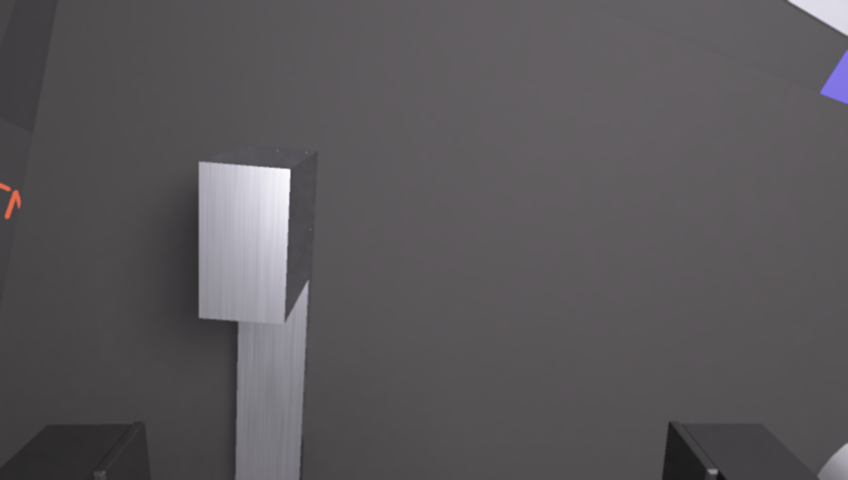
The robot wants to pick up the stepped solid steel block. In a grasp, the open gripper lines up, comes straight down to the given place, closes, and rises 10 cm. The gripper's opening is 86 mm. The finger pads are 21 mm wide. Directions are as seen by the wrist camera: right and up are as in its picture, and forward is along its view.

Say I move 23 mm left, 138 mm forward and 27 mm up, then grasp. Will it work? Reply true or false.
false

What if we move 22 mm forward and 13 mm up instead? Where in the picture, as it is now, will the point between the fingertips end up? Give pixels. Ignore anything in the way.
[409, 369]

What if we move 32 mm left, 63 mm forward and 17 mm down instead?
[298, 447]

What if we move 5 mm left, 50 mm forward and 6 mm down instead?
[394, 422]
